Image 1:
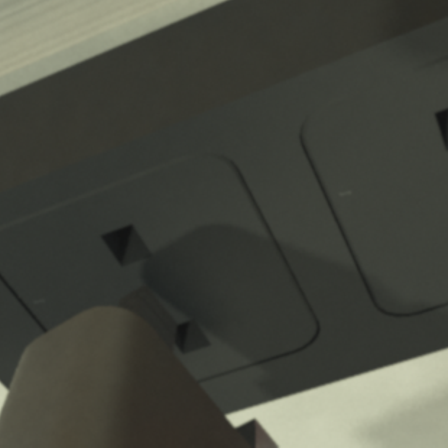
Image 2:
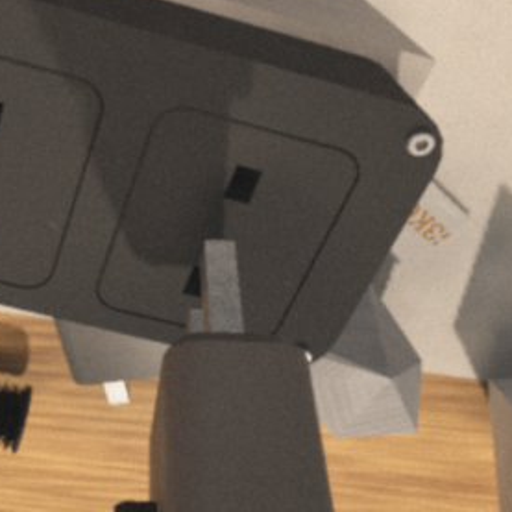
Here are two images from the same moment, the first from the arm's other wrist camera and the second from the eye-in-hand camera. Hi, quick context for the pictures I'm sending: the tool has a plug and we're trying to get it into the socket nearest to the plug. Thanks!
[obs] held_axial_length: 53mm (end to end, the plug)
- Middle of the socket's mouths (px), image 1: [159, 293]
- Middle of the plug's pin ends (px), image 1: [203, 374]
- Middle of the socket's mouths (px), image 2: [220, 235]
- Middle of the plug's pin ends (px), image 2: [207, 284]
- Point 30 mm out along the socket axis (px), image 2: [248, 385]
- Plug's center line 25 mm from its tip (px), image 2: [220, 475]
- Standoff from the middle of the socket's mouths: 13 mm
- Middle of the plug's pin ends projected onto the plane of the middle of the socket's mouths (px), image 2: [199, 228]
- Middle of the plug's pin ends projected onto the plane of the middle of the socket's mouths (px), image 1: [186, 286]
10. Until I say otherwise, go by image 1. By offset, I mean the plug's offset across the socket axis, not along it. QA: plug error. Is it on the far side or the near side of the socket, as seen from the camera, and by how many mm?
Near side, 1 mm
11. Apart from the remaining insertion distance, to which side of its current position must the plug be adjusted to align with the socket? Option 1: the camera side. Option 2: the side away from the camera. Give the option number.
2
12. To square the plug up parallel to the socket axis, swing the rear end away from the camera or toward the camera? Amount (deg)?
Away, 19.0°
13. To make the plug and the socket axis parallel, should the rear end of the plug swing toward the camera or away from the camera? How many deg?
Away, 19.0°
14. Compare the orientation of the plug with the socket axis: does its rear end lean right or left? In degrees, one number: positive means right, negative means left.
-10.7
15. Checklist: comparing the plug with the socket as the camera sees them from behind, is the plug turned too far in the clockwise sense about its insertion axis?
No
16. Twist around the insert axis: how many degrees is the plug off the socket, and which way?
14.6°, counterclockwise
